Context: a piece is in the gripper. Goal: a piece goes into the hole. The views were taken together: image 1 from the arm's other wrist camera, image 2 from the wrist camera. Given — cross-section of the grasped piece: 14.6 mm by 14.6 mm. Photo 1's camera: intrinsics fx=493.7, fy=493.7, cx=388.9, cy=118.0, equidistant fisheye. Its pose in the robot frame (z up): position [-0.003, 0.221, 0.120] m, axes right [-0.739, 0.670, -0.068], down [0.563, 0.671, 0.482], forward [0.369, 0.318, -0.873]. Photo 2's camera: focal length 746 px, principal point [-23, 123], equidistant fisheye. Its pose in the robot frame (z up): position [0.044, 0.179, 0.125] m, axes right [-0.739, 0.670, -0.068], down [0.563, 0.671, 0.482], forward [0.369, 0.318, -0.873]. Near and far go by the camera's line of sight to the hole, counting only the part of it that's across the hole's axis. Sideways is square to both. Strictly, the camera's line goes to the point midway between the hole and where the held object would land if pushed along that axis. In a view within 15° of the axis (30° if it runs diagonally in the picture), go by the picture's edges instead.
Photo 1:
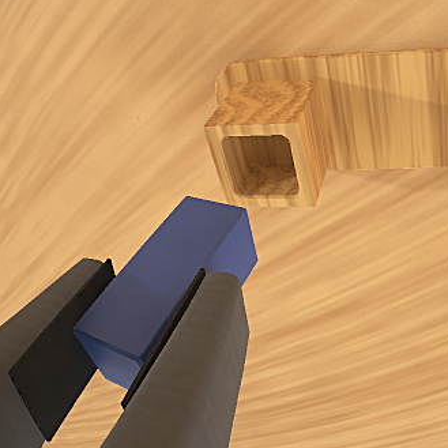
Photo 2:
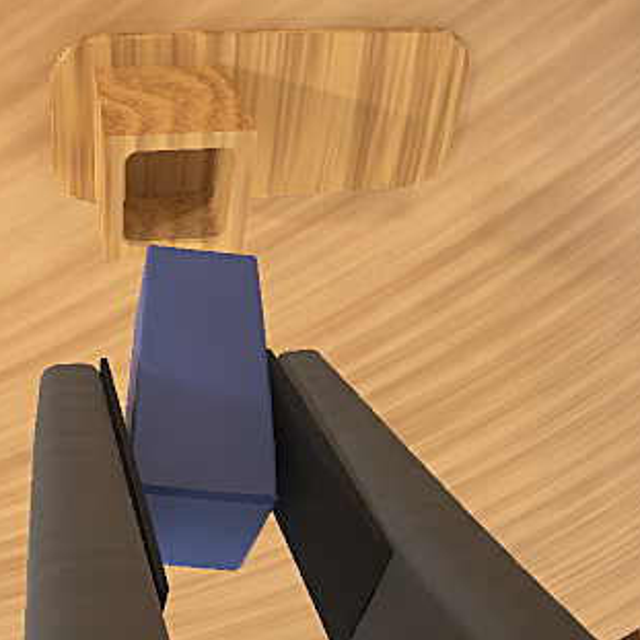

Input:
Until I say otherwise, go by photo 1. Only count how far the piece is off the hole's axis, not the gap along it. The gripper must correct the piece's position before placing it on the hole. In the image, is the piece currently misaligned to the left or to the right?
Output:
To the left
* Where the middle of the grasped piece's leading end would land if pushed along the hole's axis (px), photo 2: [170, 195]
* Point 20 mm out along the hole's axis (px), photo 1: [233, 221]
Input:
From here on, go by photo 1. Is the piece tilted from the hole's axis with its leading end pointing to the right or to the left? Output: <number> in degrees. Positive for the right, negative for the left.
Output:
8.3
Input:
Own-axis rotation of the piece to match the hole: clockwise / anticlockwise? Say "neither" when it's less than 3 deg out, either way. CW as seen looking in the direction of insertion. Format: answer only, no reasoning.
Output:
Anticlockwise
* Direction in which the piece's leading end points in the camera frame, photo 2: [0.23, -0.46, 0.86]
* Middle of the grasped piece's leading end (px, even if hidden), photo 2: [194, 290]
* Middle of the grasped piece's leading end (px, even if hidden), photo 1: [222, 227]
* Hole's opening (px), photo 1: [259, 168]
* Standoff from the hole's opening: 22.7 mm
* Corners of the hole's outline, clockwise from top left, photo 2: [125, 153], [236, 149], [225, 238], [122, 244]
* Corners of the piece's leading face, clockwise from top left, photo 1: [189, 196], [245, 208], [256, 257], [203, 244]
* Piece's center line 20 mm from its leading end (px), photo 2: [193, 401]
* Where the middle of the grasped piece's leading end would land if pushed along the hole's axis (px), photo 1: [254, 165]
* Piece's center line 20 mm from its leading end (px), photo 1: [172, 295]
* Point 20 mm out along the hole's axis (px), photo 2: [200, 280]
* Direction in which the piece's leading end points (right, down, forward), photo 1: [0.23, -0.46, 0.86]
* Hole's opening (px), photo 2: [178, 198]
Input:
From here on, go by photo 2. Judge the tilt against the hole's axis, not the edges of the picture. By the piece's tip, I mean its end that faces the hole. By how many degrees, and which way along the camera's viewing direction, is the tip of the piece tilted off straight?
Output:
3.7° away from the camera
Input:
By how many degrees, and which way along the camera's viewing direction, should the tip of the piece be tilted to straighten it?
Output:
3.7° toward the camera
